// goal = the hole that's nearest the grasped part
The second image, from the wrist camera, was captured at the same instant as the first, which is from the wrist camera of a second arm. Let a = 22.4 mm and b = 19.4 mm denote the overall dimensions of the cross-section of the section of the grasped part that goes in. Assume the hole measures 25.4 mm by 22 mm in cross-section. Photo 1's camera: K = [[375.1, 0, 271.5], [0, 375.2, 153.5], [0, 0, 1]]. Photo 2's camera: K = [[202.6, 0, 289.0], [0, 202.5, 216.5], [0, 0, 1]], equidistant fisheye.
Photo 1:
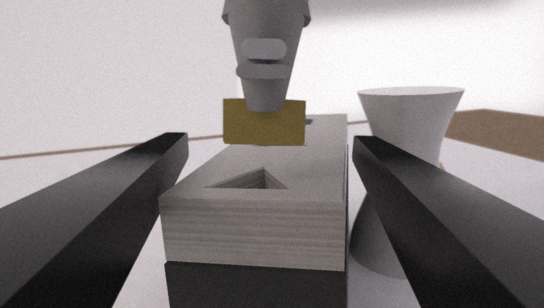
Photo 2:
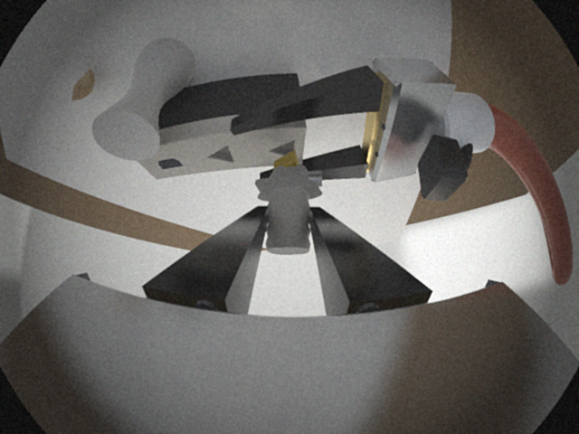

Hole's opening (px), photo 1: (253, 180)
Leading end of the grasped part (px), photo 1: (264, 141)
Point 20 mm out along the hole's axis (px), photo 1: (249, 115)
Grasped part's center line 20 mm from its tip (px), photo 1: (265, 71)
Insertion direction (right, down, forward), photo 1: [0.05, 0.97, 0.24]
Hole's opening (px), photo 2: (285, 150)
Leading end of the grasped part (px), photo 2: (289, 158)
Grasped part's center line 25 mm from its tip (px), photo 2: (289, 185)
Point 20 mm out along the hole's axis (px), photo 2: (287, 169)
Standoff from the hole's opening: 12.5 mm
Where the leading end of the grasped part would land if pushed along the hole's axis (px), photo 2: (288, 146)
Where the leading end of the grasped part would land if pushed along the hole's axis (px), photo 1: (266, 182)
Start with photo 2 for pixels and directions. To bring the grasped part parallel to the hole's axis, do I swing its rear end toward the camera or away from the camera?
Away
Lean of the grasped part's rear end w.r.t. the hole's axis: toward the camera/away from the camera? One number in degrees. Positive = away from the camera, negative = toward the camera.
-4
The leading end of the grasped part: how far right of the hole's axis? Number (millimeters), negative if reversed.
2.6
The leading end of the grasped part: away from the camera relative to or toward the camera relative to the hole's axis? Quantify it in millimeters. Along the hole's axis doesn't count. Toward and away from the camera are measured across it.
Toward, 4.4 mm
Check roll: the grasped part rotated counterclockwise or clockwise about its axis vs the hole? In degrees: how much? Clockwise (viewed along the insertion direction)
Counterclockwise, 11°
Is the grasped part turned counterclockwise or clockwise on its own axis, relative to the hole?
Counterclockwise
